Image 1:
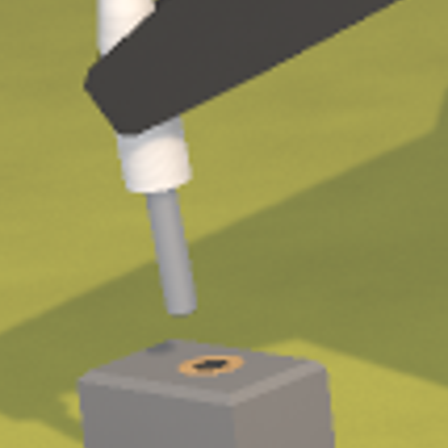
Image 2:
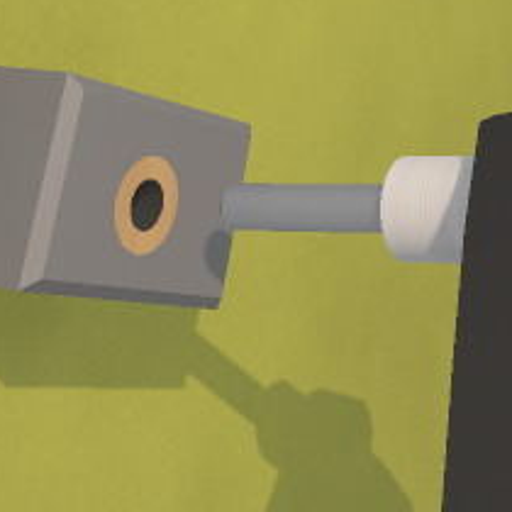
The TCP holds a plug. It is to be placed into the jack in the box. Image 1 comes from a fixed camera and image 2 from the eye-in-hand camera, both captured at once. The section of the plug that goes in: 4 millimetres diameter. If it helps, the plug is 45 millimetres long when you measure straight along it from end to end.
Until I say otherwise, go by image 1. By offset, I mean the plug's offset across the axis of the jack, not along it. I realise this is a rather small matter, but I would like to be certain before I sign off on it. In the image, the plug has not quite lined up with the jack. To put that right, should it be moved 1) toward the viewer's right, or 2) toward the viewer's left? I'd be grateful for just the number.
1
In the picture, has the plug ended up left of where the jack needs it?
Yes
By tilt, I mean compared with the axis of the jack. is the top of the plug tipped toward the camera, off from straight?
yes
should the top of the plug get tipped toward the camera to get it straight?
no
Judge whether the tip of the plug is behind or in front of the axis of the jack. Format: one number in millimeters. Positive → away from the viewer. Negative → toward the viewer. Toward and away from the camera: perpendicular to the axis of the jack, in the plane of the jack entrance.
1.5
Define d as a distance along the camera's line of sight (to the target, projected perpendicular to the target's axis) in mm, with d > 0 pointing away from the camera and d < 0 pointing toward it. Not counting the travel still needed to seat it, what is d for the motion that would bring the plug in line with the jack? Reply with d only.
-1.5
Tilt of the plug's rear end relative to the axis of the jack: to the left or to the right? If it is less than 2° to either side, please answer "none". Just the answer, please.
Left
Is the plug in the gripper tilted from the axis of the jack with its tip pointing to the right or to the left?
Right
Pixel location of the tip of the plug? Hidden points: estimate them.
(183,312)
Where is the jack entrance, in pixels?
(210,365)
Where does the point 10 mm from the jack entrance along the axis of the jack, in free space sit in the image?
(202,290)
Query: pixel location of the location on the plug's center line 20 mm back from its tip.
(155,166)
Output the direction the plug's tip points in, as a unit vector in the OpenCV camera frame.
[0.14, 0.94, 0.32]
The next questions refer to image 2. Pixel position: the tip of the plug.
(230,206)
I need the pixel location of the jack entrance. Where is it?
(146,204)
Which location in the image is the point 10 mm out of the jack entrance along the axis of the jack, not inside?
(236,217)
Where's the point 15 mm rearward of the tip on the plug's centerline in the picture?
(374,208)
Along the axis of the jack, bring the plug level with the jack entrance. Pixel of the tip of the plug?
(169,198)
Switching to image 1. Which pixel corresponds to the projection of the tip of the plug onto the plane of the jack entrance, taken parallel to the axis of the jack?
(189,364)
